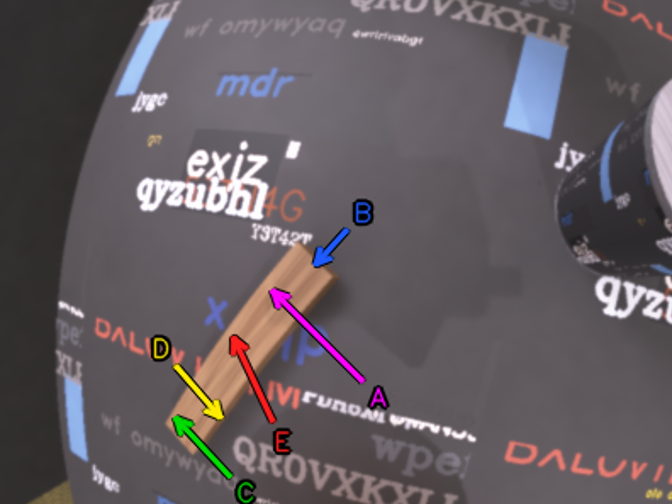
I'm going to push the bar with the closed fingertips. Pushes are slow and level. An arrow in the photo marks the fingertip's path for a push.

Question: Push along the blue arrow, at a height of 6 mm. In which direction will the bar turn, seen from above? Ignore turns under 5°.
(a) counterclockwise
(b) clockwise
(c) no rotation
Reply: c
